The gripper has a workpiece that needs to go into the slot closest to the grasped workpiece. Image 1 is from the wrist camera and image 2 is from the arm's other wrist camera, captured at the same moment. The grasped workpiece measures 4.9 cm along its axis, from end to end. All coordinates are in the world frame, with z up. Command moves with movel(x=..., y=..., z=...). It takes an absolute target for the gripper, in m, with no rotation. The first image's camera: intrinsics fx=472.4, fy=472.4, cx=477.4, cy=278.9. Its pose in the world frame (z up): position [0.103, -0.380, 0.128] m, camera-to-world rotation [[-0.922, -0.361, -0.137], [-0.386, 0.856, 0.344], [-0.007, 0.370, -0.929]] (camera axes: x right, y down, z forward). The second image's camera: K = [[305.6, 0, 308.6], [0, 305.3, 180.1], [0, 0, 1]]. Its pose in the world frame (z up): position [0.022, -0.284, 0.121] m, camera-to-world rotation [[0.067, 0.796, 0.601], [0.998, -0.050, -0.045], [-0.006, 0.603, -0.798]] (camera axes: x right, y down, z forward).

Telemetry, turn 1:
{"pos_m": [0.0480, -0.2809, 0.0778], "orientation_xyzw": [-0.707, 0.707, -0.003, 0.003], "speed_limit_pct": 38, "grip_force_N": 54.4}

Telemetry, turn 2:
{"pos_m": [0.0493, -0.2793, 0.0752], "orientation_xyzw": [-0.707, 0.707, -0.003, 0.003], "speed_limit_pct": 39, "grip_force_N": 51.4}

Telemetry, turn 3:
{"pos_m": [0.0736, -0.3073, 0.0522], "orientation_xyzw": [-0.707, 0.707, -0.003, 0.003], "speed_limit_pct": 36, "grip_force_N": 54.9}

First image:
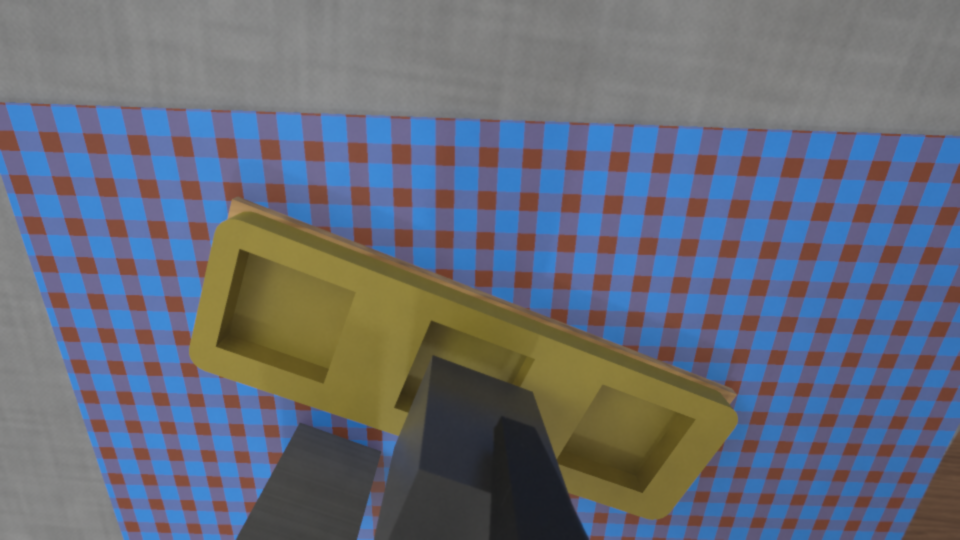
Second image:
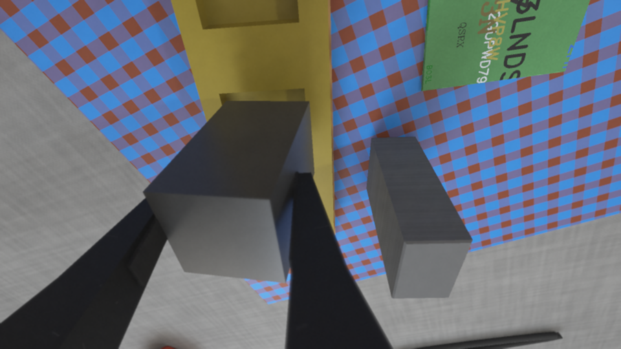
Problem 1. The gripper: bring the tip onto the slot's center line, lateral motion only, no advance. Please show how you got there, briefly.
Now at [0.0736, -0.3073, 0.0522]
Move by [0.0019, -0.0035, 0.0000]
x: 0.0736 + 0.0019 = 0.0755
y: -0.3073 - 0.0035 = -0.3108
z: 0.0522 + 0.0000 = 0.0522
So: movel(x=0.0755, y=-0.3108, z=0.0522)
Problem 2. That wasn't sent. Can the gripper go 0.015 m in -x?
movel(x=0.0586, y=-0.3073, z=0.0522)
